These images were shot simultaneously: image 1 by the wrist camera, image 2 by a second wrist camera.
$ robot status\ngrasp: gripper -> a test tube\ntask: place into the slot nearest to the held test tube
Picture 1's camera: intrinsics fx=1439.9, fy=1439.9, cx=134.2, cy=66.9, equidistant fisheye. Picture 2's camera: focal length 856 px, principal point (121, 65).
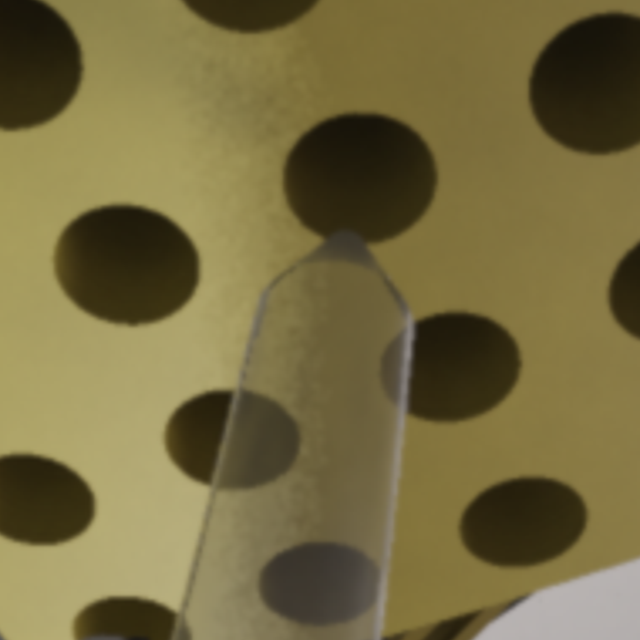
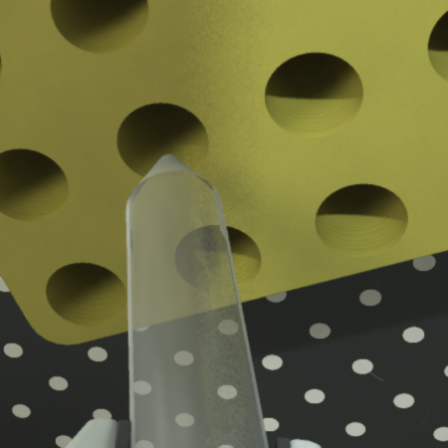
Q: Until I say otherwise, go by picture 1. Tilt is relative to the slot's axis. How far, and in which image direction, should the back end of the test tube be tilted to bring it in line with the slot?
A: 6° to the right

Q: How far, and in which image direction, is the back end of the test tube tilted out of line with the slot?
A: 6° to the left

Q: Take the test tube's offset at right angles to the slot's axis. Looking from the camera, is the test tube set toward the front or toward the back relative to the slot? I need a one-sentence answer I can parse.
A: It is set toward the back.

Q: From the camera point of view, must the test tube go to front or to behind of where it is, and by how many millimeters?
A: To front, 2.6 mm

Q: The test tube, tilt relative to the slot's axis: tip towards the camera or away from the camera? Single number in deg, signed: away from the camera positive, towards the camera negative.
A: 0
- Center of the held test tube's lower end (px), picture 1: (346, 245)
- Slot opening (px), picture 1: (359, 180)
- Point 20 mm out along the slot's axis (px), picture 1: (364, 255)
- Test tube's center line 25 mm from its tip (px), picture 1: (328, 354)
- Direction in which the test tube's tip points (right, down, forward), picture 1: [0.21, -0.45, 0.87]
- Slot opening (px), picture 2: (162, 143)
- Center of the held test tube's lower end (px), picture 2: (169, 163)
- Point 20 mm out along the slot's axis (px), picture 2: (157, 188)
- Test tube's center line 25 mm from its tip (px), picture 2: (176, 228)
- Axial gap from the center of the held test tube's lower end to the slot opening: 13.4 mm
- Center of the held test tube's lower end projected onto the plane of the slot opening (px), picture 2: (172, 134)
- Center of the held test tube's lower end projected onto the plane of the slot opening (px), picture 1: (344, 196)

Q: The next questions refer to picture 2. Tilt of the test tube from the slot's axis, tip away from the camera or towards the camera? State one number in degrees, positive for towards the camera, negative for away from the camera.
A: -1
